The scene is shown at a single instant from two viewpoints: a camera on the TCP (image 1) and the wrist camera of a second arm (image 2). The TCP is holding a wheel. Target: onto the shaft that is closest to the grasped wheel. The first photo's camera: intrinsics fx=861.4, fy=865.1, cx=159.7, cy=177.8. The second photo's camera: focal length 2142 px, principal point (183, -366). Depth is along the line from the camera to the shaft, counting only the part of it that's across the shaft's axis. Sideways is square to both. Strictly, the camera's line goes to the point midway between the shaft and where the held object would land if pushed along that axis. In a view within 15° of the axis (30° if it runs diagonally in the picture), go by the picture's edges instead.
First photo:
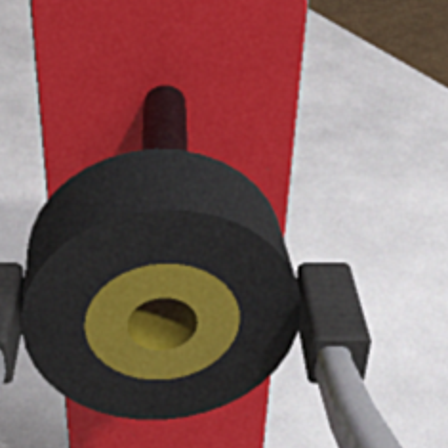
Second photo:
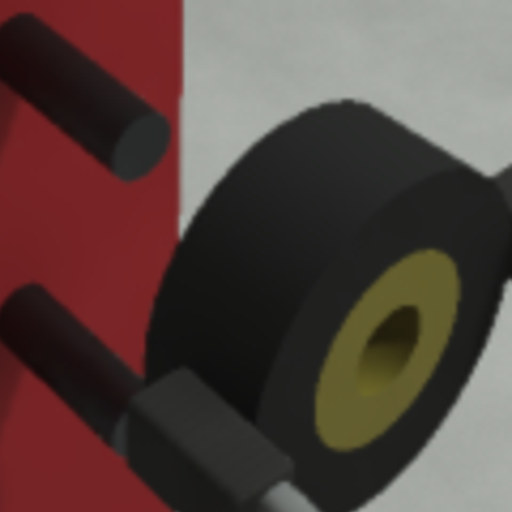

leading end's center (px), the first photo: (155, 254)
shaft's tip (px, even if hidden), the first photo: (164, 170)
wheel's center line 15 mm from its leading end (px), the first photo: (161, 317)
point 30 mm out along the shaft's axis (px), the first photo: (164, 272)
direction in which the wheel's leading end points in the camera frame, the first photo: [-0.07, -0.55, 0.83]
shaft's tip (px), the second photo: (142, 147)
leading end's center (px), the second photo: (275, 270)
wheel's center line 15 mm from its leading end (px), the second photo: (377, 342)
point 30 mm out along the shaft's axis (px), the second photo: (313, 285)
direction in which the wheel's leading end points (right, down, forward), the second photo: [-0.70, -0.32, 0.64]
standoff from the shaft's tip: 25 mm
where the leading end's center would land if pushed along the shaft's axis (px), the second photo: (132, 153)
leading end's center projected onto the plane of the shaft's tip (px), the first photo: (156, 170)
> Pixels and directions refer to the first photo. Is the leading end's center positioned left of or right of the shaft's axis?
left
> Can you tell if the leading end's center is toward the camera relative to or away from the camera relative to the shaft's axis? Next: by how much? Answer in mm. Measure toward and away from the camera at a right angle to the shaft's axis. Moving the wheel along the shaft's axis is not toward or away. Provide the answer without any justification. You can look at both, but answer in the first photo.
0 mm
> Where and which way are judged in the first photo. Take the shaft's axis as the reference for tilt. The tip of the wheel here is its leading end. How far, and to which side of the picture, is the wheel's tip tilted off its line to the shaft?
4° to the left
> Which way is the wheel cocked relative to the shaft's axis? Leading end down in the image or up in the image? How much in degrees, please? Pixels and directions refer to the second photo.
down, 3 degrees
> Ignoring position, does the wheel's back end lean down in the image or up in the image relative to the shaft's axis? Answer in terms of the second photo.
up
